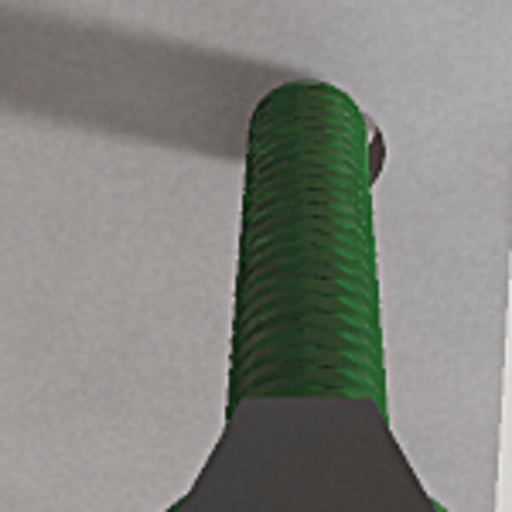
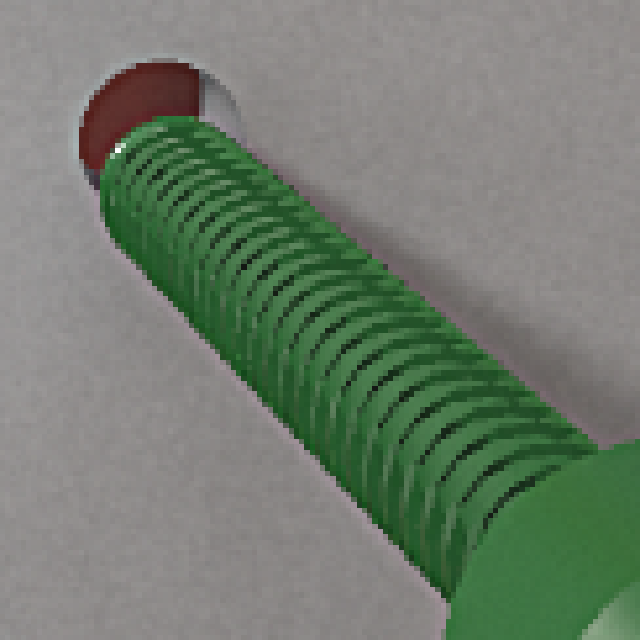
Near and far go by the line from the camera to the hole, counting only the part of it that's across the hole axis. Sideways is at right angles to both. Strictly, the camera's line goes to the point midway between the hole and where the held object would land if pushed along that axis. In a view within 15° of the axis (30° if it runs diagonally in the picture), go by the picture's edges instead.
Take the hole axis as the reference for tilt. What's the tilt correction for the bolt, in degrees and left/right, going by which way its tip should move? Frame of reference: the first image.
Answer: 2° left
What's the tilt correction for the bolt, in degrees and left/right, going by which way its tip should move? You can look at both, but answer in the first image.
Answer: 2° left
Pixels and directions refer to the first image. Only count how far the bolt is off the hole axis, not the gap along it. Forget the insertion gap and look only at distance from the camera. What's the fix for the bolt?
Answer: Move it away from the camera.
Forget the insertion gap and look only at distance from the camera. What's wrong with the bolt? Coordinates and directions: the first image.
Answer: Too close to the camera.
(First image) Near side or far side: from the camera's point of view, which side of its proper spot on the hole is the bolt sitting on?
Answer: Near side
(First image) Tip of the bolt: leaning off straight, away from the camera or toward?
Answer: Toward
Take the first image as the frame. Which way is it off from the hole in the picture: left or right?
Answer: Left
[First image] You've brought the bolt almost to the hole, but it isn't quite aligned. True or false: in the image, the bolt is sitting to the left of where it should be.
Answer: True
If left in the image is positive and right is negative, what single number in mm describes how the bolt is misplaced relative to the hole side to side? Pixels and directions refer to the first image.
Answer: +1.3 mm
